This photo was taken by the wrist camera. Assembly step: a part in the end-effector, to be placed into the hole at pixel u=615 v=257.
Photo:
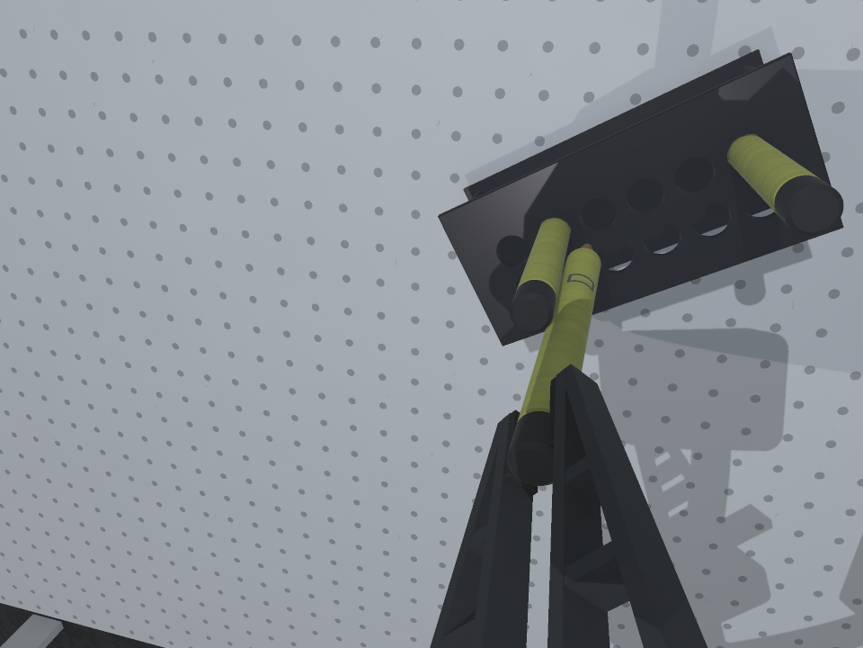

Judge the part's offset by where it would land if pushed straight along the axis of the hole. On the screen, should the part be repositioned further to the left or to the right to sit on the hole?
It should be repositioned further to the right.

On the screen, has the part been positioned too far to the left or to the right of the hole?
It has been positioned too far to the left.

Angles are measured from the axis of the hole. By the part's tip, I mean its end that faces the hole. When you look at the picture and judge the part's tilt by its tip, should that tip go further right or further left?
The tip should go further left.

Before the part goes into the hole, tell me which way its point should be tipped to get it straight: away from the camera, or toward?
Away

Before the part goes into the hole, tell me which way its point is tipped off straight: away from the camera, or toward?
Toward

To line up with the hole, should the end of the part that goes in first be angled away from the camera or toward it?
away

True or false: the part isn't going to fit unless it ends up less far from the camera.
False

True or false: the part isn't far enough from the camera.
True

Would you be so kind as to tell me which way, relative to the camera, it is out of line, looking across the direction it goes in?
Toward the camera
